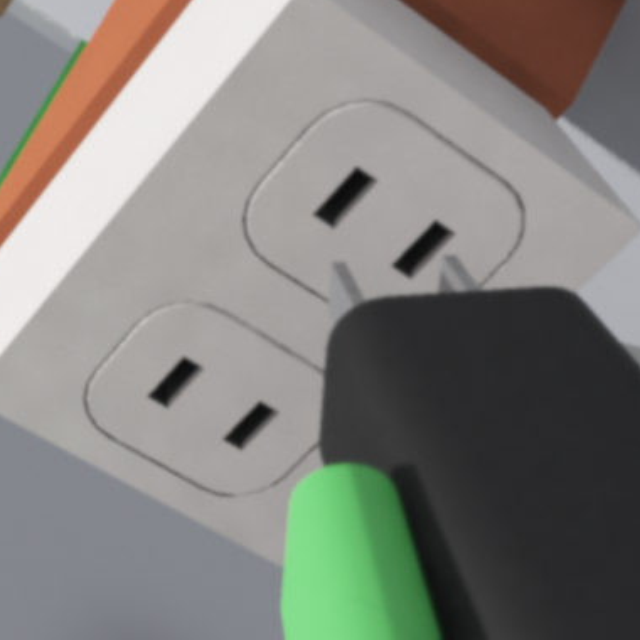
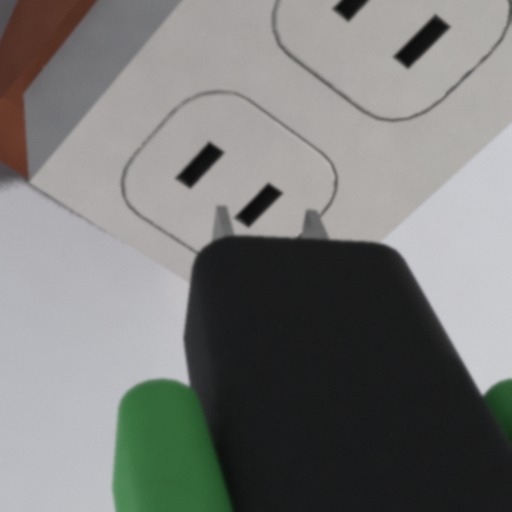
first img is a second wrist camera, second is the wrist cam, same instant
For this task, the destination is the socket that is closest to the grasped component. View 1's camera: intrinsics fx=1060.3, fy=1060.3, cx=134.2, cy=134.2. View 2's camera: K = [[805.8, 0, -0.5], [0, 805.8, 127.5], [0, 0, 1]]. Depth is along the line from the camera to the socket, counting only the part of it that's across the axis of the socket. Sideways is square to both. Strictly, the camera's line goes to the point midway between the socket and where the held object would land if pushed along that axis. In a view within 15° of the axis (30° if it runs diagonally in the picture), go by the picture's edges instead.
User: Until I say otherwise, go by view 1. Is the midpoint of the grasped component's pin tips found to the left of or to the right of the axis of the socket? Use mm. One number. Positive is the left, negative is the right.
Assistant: 2

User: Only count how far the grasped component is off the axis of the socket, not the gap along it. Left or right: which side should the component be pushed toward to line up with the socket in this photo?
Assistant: right

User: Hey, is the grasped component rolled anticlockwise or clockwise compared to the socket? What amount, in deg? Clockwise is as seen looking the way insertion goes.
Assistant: Anticlockwise, 36 degrees

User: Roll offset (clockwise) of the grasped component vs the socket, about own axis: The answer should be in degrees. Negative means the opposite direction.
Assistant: -36

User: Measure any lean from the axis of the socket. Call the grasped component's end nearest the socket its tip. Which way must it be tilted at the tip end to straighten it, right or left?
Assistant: right

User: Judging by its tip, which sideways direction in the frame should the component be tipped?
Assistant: Right
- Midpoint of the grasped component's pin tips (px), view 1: (390, 280)
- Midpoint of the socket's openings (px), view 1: (384, 224)
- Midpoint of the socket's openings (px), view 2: (229, 185)
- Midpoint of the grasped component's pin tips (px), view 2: (262, 224)
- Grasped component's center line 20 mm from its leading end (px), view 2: (292, 314)
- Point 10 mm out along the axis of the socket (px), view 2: (246, 219)
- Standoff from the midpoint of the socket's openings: 12 mm
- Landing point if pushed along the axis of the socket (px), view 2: (241, 183)
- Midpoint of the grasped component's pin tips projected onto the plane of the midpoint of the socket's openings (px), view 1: (369, 226)
